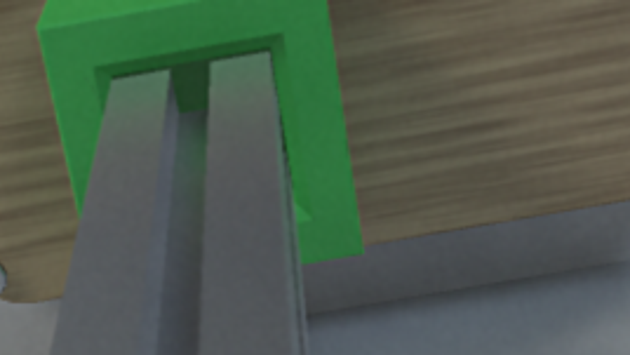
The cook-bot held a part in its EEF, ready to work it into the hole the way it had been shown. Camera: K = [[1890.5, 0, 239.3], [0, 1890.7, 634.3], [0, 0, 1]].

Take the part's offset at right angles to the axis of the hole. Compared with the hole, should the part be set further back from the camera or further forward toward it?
Further back
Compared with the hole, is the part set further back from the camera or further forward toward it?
Further forward
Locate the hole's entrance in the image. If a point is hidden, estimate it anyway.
(205, 144)
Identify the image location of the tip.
(205, 144)
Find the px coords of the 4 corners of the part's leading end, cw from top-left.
(111, 80), (269, 51), (295, 206), (143, 233)
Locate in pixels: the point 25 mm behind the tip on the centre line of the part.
(202, 202)
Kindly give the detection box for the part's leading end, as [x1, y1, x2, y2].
[111, 51, 295, 233]
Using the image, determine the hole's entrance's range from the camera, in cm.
25.7 cm
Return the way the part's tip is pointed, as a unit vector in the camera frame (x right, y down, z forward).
[0.00, -0.50, 0.87]
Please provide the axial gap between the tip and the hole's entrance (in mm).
7.7
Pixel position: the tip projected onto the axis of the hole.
(204, 161)
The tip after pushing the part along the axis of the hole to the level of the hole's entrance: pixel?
(205, 128)
